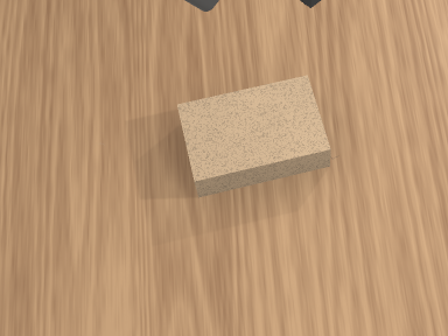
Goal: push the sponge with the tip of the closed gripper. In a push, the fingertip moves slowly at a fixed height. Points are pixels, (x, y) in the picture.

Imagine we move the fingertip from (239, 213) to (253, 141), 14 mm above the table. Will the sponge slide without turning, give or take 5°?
Yes.
